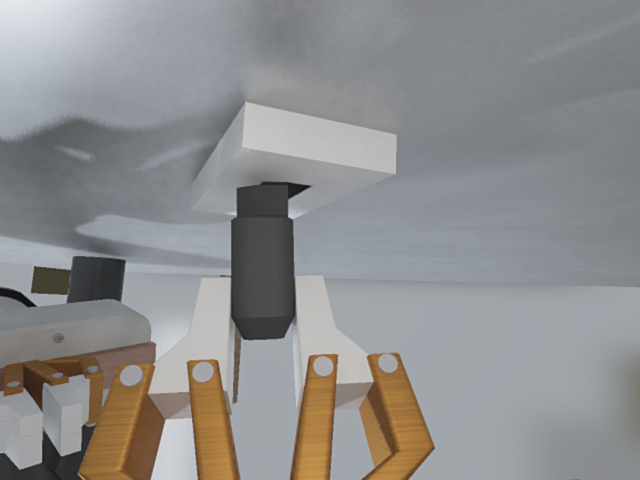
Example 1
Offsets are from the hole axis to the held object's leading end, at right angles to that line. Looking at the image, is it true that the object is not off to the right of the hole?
Yes
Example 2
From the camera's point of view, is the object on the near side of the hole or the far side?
The near side.
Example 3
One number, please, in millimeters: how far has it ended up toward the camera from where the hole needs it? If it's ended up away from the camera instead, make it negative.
+9.5 mm
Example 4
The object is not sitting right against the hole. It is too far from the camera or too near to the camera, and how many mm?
Too near to the camera, by 9.5 mm.
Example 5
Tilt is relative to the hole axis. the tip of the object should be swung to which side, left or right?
right
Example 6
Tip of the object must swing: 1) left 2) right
2
